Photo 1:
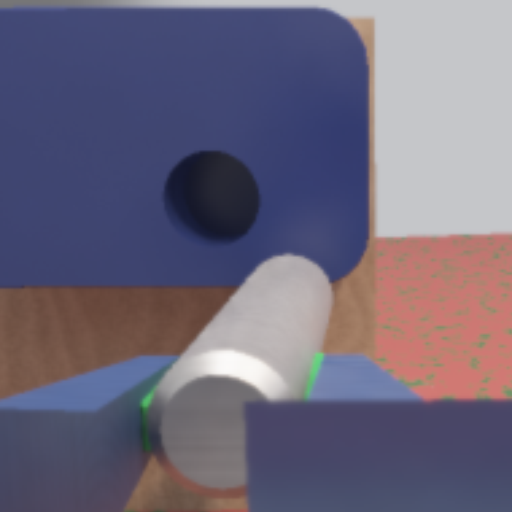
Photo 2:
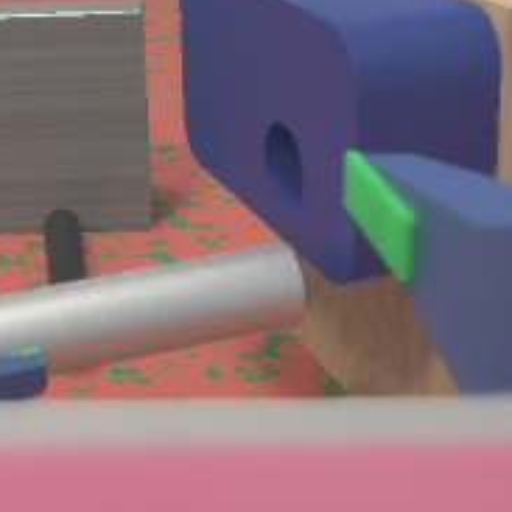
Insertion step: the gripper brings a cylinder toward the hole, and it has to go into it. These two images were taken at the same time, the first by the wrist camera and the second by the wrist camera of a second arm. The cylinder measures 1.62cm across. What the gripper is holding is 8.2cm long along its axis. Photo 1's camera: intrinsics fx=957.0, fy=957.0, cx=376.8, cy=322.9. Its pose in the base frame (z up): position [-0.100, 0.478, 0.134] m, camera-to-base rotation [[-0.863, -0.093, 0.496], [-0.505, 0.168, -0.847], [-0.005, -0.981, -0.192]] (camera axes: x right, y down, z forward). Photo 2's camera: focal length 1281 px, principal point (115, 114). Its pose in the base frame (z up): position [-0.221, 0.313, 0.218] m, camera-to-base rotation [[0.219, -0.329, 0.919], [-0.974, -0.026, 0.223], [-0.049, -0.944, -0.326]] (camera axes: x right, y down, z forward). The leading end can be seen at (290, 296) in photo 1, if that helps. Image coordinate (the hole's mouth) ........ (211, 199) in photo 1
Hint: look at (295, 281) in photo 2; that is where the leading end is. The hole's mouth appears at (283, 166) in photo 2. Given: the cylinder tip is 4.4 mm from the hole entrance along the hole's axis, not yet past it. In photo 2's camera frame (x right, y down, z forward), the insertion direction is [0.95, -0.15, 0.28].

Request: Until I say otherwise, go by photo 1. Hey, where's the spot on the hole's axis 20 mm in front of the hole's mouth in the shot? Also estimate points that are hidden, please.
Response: (192, 206)

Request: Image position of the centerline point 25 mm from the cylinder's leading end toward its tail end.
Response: (276, 322)

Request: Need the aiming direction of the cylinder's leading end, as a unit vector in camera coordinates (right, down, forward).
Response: [0.00, -0.20, 0.98]

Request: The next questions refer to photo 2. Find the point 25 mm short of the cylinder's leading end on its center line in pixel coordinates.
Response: (174, 306)

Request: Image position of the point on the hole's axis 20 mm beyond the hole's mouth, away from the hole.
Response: (190, 182)

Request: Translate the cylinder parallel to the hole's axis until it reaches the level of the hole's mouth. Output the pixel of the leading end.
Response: (316, 277)

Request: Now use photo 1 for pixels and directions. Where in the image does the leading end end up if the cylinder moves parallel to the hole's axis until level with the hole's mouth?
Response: (291, 292)

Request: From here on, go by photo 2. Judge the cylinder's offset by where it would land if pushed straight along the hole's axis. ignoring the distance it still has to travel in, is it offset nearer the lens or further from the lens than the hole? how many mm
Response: nearer the lens, 5 mm

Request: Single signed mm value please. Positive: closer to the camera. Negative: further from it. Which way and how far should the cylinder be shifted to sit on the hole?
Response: -5

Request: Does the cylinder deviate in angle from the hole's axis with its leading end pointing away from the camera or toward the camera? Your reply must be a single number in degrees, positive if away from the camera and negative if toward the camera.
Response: 0

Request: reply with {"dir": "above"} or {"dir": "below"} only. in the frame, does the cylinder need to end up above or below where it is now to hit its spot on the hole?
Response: {"dir": "above"}

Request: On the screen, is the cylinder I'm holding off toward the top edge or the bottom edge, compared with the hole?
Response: bottom
